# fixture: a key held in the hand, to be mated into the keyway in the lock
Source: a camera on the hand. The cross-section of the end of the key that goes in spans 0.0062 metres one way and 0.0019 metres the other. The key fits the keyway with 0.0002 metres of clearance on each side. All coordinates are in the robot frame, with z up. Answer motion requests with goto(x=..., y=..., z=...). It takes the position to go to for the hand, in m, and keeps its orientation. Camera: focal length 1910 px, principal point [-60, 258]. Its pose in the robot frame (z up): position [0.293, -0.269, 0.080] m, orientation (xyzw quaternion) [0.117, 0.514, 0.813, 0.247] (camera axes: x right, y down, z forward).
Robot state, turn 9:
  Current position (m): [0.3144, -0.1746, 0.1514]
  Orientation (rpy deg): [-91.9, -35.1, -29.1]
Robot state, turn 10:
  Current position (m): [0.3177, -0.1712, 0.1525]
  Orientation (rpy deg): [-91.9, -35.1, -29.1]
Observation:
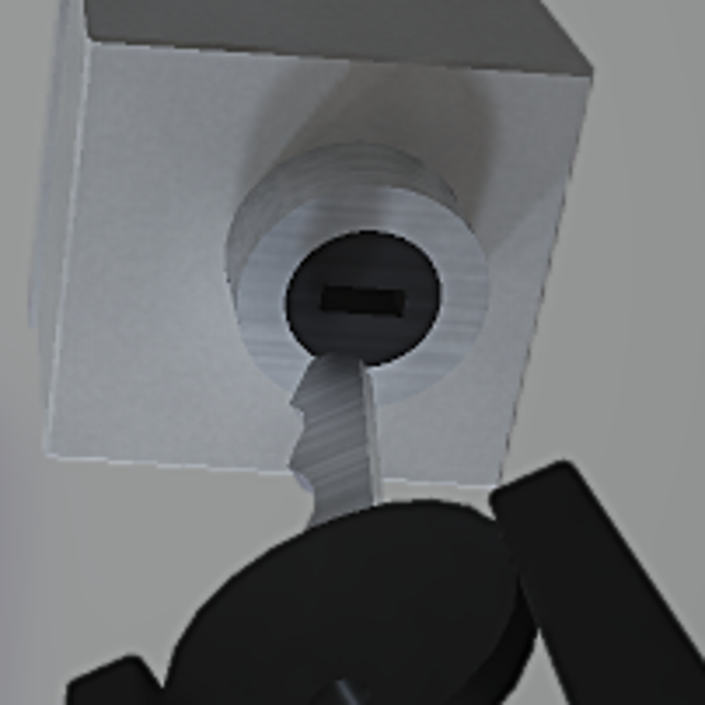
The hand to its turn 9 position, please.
goto(x=0.3144, y=-0.1746, z=0.1514)
